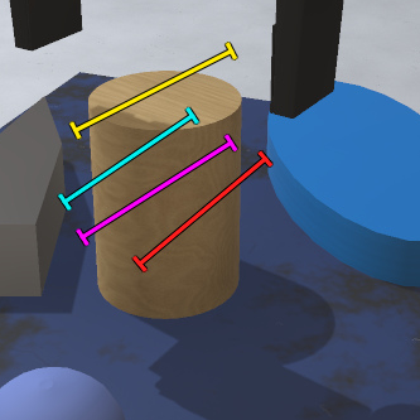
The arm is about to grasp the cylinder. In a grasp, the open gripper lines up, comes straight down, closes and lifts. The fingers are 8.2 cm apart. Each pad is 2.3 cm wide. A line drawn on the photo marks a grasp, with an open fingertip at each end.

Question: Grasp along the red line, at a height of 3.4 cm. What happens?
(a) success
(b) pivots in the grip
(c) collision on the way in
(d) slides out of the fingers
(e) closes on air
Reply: a
